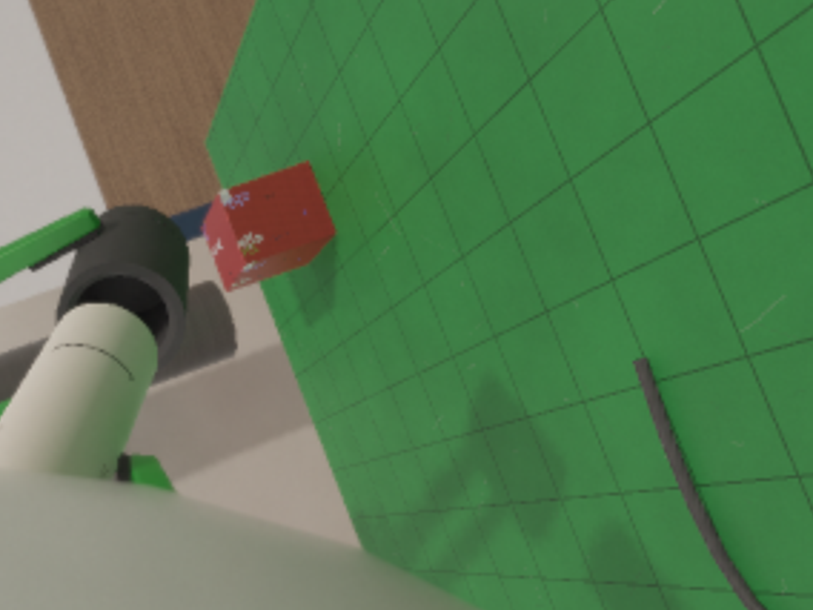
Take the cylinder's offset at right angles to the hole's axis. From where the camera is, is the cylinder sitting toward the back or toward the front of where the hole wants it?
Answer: front

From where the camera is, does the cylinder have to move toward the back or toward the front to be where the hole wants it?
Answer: back

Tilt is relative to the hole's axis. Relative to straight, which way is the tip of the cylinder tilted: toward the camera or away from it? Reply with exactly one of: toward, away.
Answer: toward

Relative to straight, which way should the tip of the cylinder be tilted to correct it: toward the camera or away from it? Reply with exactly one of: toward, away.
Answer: away

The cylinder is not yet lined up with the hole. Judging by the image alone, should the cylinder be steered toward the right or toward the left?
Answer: Toward the right

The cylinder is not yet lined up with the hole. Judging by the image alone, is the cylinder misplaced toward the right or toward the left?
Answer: Toward the left

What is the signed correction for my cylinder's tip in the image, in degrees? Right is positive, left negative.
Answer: -8°

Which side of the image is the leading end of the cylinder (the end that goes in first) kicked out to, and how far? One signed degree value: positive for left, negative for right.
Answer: -8°

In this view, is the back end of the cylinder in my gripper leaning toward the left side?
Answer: Yes
